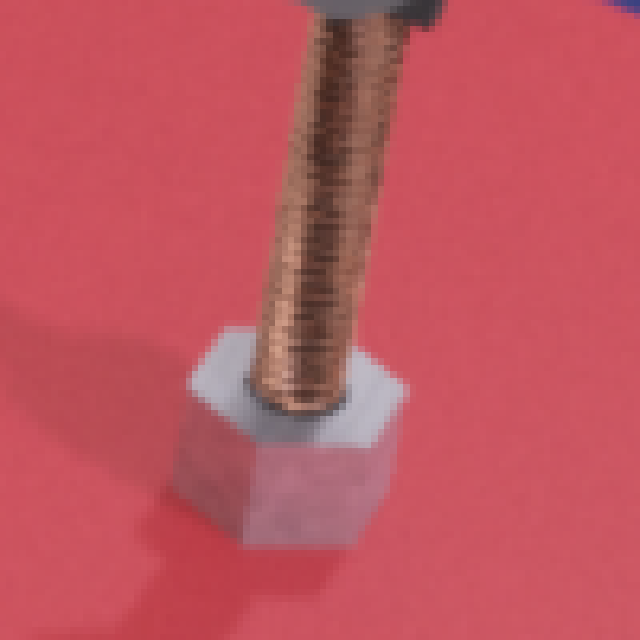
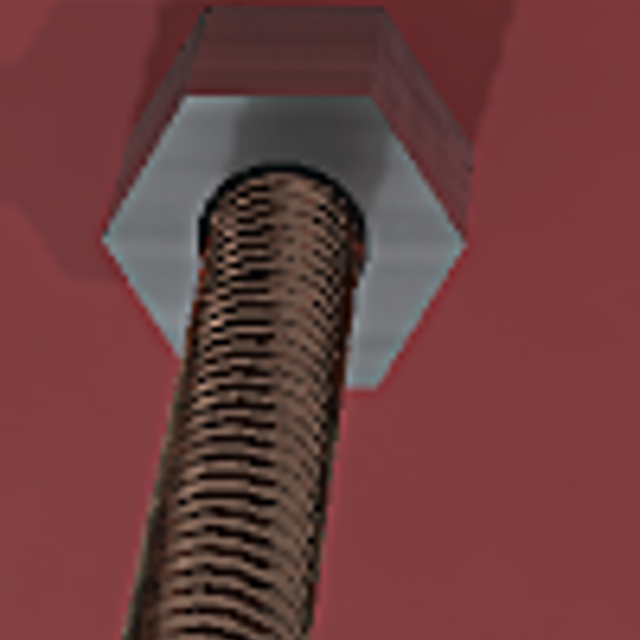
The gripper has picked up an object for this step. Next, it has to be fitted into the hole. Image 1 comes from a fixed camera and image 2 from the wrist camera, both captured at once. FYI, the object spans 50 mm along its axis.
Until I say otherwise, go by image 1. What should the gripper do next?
It's lined up and straight, so slide it straight in.
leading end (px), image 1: [296, 383]
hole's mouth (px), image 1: [297, 386]
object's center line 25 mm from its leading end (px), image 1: [355, 46]
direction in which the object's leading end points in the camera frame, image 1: [-0.04, 0.83, 0.55]
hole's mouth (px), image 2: [282, 241]
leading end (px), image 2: [285, 241]
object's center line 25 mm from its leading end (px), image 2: [221, 612]
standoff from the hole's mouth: 0 mm
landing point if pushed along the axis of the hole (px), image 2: [285, 239]
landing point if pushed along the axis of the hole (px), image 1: [296, 385]
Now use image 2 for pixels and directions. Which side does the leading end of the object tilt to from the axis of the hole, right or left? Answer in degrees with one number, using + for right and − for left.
0
